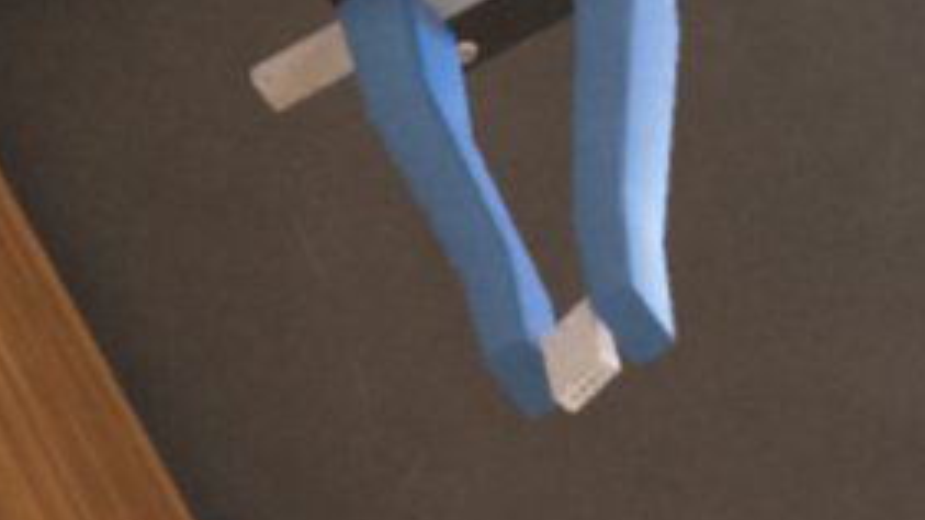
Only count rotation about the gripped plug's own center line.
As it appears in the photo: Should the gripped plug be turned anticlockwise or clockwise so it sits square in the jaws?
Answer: clockwise
